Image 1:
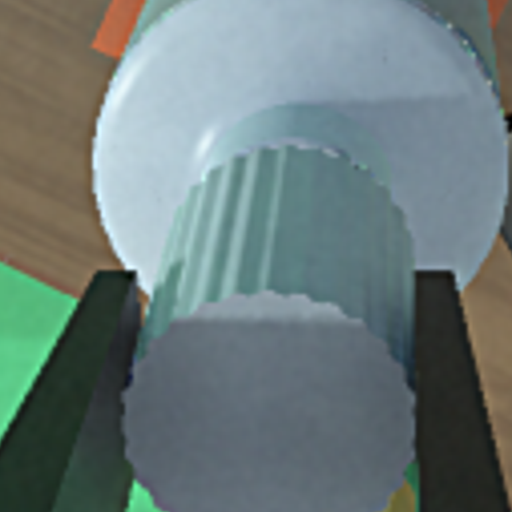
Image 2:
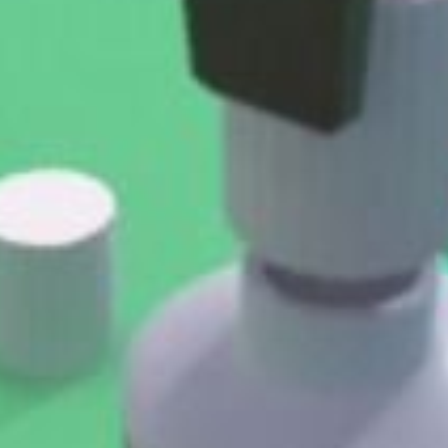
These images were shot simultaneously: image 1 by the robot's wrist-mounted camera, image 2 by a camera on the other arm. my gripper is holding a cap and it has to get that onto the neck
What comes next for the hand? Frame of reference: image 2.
It's lined up and straight, so guide it straight on.
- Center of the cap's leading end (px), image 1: (289, 260)
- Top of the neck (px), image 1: (293, 233)
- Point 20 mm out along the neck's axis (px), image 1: (281, 327)
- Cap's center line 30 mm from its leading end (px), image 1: (269, 422)
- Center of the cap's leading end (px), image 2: (344, 209)
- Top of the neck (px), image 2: (340, 260)
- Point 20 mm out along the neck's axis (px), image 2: (347, 99)
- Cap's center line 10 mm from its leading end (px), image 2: (348, 128)
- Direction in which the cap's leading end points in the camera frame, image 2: [0.00, 0.84, 0.54]
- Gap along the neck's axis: 6.7 mm
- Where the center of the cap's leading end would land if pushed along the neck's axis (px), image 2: (342, 261)
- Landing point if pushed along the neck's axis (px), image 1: (293, 230)
